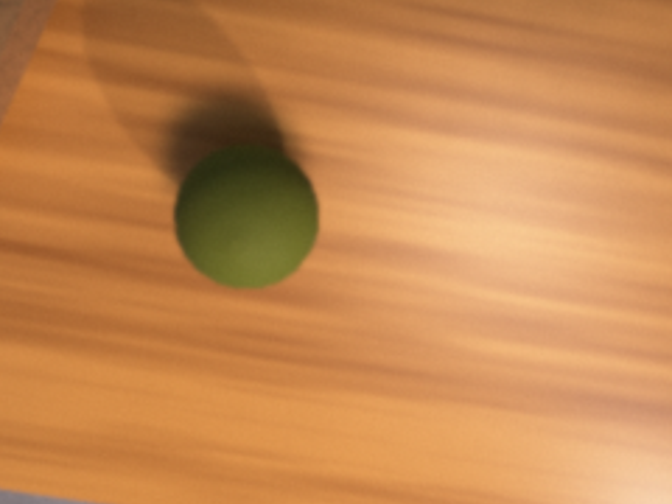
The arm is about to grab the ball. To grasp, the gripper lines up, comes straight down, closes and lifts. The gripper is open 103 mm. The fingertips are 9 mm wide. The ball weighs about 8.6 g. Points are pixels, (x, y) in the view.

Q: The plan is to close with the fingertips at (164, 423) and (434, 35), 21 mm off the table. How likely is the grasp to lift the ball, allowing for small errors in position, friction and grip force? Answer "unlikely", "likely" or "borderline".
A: borderline
